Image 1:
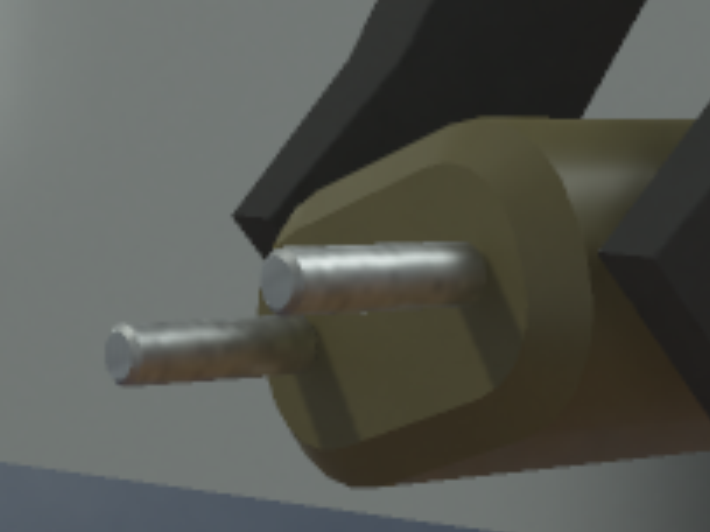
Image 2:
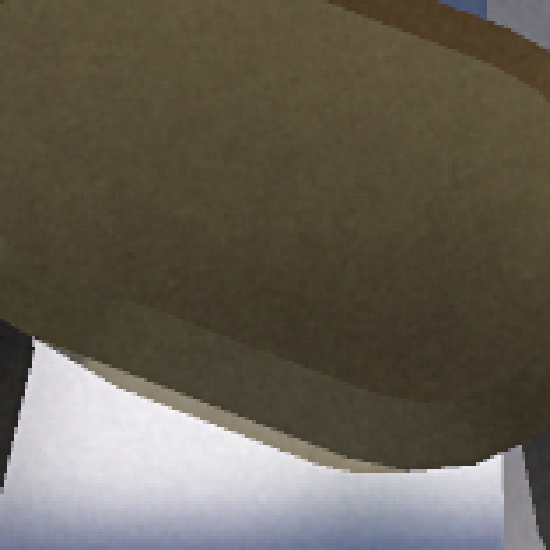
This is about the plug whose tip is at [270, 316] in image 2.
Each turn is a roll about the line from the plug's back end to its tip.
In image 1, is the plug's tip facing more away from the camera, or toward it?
toward

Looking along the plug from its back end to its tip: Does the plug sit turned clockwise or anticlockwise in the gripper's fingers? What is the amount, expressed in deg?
20° clockwise

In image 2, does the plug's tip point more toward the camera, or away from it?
away
